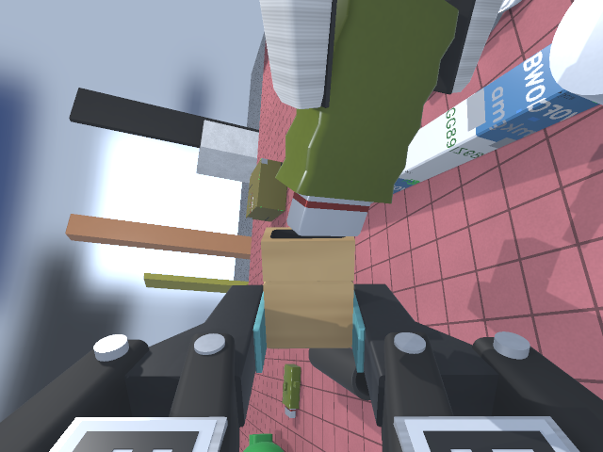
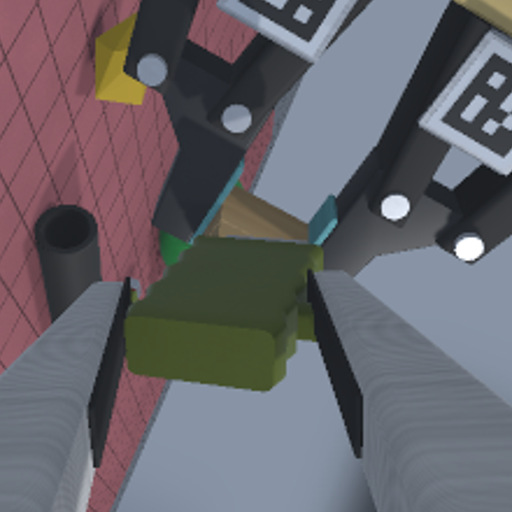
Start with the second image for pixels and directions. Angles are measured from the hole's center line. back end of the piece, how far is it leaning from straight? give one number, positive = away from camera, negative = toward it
-11°

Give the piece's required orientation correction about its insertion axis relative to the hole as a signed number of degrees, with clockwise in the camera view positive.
32°

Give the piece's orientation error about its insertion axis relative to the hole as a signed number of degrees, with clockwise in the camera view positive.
-32°

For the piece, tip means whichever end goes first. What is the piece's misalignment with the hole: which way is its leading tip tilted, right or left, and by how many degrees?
Right, 12 degrees

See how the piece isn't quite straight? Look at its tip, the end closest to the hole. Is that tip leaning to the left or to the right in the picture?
Right

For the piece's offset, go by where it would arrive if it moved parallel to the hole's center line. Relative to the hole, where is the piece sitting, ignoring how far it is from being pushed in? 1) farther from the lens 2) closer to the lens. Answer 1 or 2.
2

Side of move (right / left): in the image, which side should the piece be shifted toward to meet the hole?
Left
